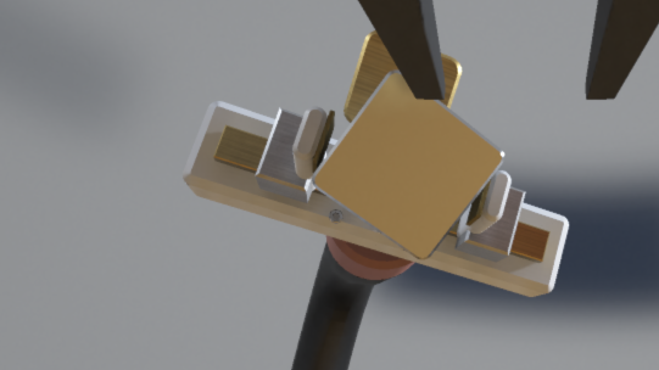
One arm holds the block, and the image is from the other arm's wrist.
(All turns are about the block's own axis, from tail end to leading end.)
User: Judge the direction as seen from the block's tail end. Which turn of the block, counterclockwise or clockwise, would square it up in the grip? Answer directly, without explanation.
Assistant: clockwise
